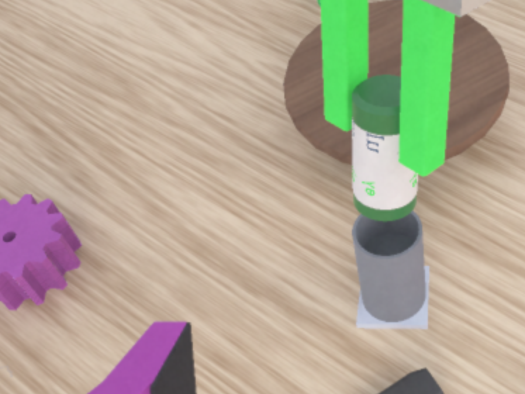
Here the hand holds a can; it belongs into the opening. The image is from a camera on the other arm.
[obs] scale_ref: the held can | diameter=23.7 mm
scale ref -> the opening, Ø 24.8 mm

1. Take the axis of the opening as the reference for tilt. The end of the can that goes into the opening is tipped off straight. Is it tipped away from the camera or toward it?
toward
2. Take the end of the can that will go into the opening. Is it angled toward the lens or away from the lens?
Toward the lens
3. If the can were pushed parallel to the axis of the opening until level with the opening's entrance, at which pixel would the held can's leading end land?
[387, 229]
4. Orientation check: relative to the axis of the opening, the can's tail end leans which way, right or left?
Right
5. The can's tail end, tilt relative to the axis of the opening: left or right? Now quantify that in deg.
Right, 5 degrees
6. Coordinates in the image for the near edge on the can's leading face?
[387, 221]
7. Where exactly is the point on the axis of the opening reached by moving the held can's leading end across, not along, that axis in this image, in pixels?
[384, 203]
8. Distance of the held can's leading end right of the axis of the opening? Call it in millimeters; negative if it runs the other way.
+0.1
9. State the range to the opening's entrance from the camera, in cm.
30.9 cm
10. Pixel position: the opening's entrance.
[387, 229]
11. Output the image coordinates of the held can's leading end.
[384, 203]
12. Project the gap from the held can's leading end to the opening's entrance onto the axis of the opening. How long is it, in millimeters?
15.7 mm
